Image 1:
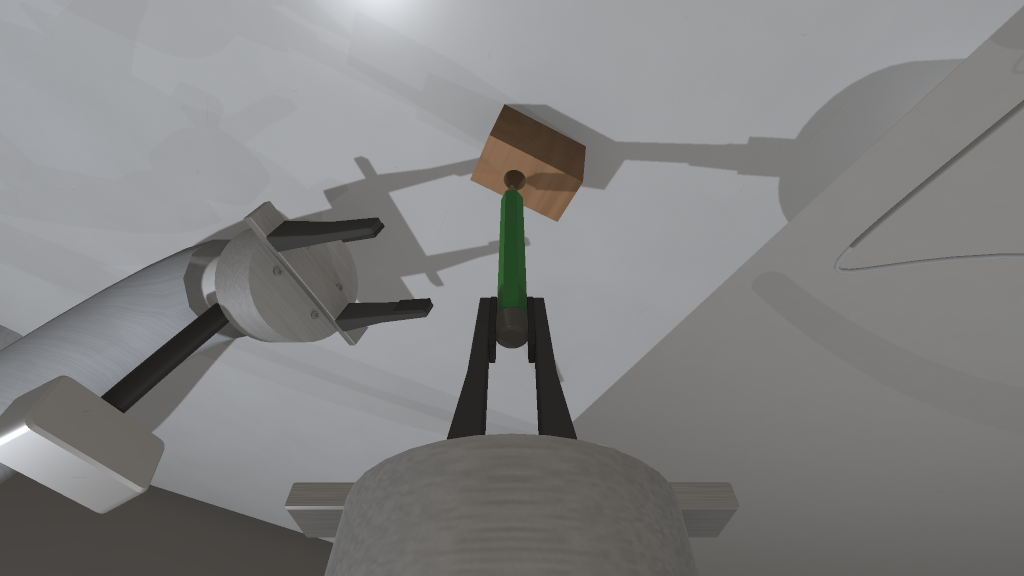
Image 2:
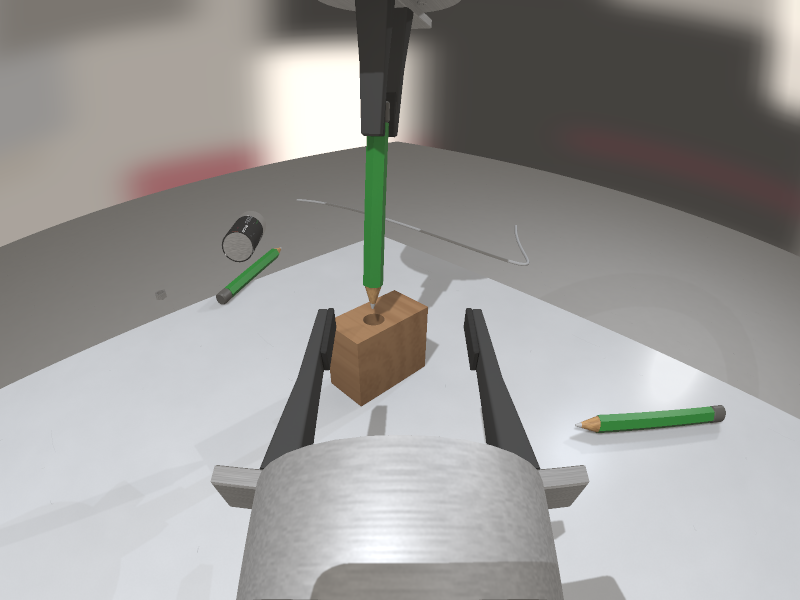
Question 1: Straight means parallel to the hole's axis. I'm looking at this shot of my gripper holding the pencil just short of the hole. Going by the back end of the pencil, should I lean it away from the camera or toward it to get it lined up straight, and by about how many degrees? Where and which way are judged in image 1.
Away from the camera, 4°
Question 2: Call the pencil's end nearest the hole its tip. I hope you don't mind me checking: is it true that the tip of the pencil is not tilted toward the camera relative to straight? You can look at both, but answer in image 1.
Yes
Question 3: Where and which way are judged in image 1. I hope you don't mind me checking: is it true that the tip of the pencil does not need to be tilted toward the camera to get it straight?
No
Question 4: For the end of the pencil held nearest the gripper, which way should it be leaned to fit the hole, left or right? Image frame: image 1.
left
